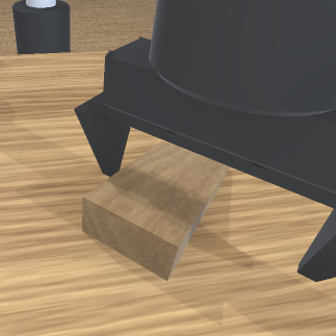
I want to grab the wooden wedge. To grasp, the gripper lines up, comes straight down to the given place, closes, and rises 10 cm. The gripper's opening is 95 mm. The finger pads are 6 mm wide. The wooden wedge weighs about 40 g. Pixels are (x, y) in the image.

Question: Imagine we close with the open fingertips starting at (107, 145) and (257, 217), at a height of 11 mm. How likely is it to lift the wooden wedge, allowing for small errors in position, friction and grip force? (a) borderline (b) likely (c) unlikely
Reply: a
